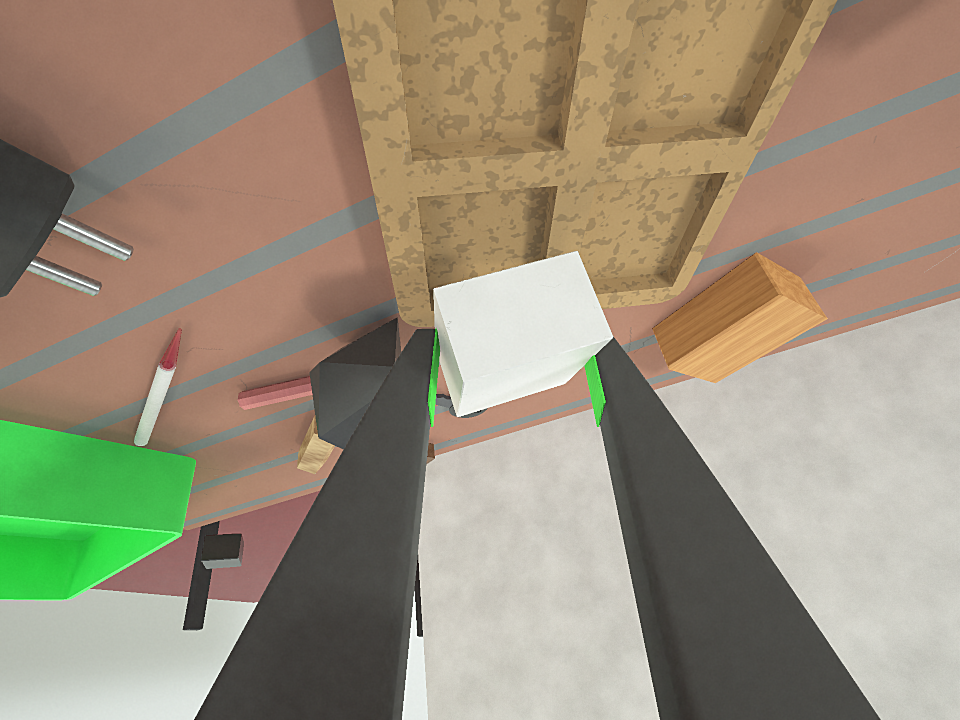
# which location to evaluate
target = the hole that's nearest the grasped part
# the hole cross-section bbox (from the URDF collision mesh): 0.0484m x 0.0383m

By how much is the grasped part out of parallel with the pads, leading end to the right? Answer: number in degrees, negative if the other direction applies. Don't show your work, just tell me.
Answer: -18
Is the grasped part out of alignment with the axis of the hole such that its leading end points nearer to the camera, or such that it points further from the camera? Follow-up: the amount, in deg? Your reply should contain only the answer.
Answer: 19° nearer
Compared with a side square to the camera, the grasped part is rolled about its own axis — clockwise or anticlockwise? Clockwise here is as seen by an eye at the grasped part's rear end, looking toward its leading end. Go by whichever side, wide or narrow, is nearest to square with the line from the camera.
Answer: Clockwise
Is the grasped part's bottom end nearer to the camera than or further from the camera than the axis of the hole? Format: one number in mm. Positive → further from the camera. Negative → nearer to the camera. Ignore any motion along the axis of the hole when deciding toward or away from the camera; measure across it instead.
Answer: -0.1
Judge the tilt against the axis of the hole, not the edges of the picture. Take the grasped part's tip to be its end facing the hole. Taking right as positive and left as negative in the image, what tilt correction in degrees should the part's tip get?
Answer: 8°
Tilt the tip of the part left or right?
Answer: Right
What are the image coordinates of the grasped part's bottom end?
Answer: (496, 305)
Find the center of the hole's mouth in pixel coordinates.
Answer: (486, 255)
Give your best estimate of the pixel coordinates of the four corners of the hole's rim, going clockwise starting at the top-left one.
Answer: (416, 197), (557, 185), (539, 300), (431, 311)
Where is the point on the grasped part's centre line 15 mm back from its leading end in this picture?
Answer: (513, 353)
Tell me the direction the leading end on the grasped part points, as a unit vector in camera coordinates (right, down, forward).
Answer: [-0.31, -0.92, 0.25]
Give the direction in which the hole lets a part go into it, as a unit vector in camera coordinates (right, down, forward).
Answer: [-0.14, -0.82, 0.55]
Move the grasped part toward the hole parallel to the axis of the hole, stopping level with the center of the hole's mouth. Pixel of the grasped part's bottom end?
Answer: (486, 255)
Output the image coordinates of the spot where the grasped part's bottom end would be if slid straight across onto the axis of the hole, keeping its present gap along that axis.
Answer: (496, 305)
